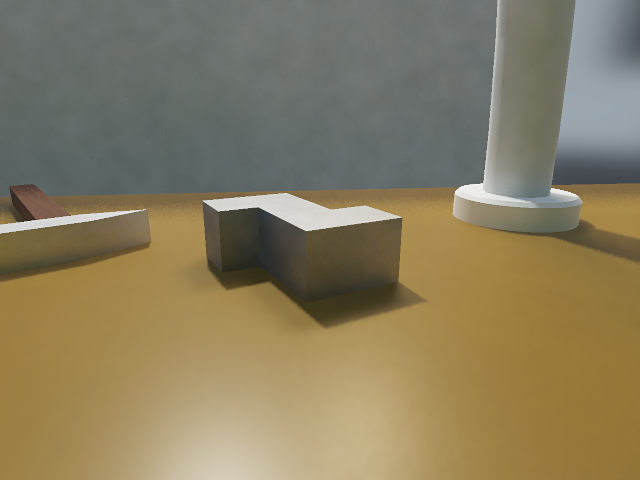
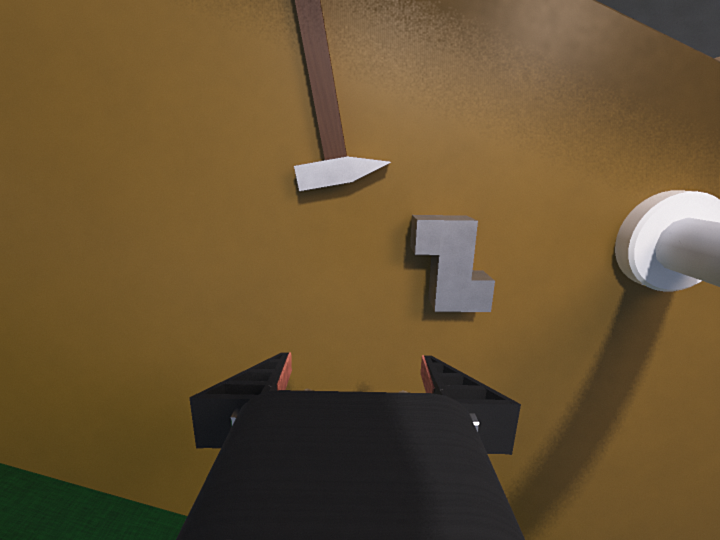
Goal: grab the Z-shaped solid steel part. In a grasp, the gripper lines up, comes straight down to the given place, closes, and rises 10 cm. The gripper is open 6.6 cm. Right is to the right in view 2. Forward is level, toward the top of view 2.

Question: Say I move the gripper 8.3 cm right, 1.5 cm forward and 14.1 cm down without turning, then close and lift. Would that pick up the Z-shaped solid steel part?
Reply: Yes

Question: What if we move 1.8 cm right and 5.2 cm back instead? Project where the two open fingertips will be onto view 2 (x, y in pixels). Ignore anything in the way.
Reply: (329, 444) and (448, 447)

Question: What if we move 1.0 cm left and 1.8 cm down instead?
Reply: (279, 344) and (398, 347)

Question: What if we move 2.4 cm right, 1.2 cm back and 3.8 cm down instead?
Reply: (342, 346) and (448, 349)

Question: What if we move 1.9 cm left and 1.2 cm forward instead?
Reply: (251, 341) and (383, 344)

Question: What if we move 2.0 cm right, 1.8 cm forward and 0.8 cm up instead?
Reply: (328, 337) and (467, 340)

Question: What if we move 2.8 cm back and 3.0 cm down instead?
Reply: (303, 375) and (410, 377)

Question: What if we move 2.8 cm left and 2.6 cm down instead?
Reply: (251, 337) and (365, 340)

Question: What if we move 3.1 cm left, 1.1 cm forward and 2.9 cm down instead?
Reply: (246, 318) and (360, 320)
